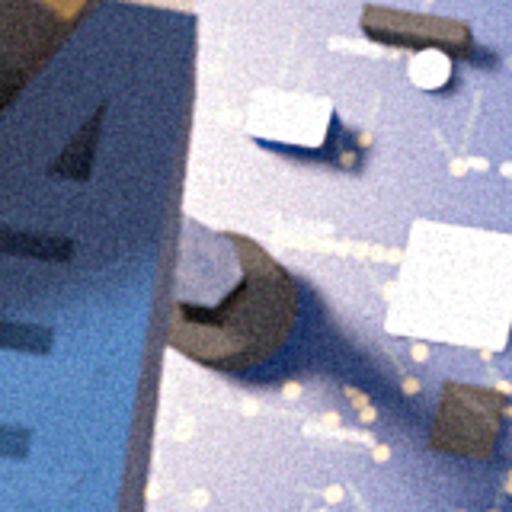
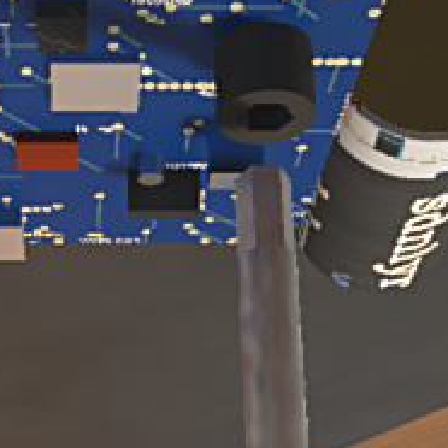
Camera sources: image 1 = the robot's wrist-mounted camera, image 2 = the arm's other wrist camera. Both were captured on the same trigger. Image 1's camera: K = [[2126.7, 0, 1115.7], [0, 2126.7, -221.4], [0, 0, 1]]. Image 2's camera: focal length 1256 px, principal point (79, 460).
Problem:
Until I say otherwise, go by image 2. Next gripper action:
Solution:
Swing the gripped screwdriver's rear end 3.0° further from the camera, pivoting on its tip. Shift the gripped screwdriver 0.7 mm to the right and 0.7 mm nearer to the camera. Then guide it straight in.
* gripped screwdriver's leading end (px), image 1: (205, 270)
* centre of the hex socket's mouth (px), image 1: (213, 293)
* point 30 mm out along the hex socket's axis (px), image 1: (122, 220)
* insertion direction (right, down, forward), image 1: [-0.17, 0.39, 0.91]
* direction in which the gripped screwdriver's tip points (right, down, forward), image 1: [-0.16, 0.34, 0.93]
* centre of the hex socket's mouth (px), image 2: (265, 118)
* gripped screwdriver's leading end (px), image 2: (262, 176)
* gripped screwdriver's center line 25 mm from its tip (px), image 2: (274, 393)
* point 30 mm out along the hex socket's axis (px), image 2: (277, 380)
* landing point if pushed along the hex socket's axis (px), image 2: (259, 122)
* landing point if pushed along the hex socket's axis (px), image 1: (222, 284)

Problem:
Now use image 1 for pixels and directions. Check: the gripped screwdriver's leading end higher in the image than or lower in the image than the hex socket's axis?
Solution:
higher

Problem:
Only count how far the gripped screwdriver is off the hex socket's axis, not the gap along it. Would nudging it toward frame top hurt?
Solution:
Yes
